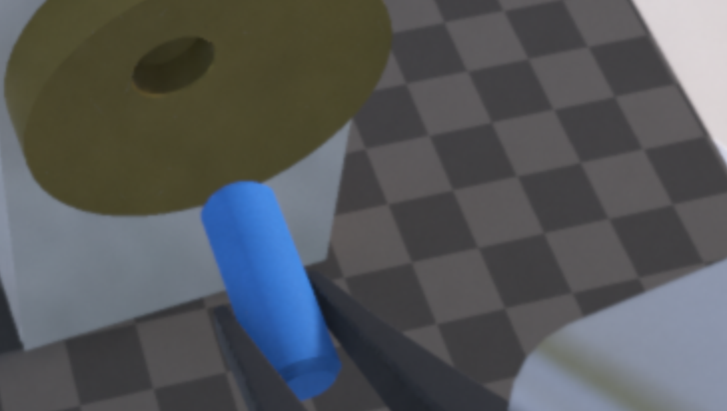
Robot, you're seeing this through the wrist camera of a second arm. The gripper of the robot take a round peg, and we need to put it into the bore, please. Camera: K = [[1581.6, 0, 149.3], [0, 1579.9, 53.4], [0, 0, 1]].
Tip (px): (234, 198)
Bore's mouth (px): (174, 67)
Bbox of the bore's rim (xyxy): [133, 38, 214, 95]
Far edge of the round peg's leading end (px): (240, 211)
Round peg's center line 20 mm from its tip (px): (270, 293)
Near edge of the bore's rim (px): (163, 44)
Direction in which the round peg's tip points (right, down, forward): [-0.28, -0.77, 0.58]
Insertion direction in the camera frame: [-0.33, -0.75, 0.58]
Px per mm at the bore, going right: 5.2

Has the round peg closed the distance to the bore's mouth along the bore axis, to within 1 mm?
No
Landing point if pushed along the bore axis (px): (174, 64)
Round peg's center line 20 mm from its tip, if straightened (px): (276, 291)

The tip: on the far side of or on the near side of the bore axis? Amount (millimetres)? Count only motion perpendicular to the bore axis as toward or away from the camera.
1 mm to the near side

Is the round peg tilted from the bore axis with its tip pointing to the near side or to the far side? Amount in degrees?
0 degrees

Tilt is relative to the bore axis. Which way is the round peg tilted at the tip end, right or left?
Right

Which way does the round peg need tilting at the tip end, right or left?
Left

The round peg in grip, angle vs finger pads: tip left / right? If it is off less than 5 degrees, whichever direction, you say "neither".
Right
